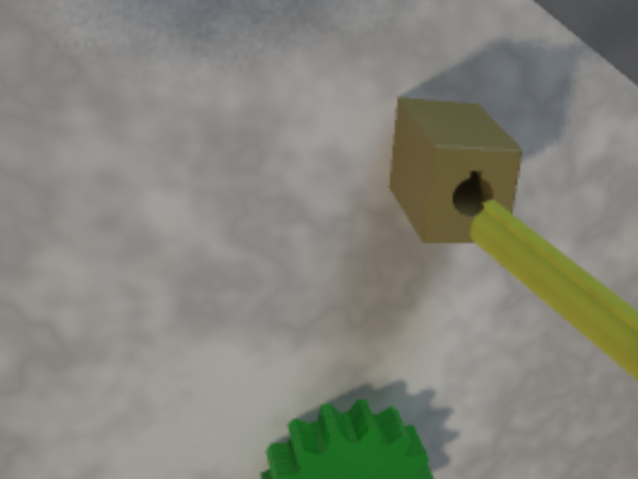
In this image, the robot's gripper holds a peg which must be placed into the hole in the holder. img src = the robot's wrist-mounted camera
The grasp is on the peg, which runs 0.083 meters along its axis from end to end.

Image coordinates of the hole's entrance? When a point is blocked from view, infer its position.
(473, 197)
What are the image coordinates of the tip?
(489, 226)
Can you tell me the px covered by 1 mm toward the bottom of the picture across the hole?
4.5
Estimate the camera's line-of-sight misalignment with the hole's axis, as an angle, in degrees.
29
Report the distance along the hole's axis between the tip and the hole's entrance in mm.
19.9 mm
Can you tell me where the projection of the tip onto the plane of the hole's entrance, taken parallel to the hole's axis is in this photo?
(459, 186)
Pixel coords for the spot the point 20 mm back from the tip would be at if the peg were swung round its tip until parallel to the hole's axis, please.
(526, 275)
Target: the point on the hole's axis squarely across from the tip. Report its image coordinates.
(504, 238)
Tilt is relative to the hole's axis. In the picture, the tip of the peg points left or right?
left
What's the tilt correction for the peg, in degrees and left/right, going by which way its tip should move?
12° right
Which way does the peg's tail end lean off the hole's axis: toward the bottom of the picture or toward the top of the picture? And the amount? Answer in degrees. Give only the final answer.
4° down
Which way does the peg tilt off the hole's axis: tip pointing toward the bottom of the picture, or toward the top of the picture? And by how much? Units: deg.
4° up
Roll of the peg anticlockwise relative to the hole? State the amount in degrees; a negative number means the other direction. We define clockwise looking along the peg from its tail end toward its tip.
13
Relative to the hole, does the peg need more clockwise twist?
Yes.
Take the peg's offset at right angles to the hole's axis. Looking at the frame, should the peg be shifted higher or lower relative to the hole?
Lower
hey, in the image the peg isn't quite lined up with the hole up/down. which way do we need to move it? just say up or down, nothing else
down
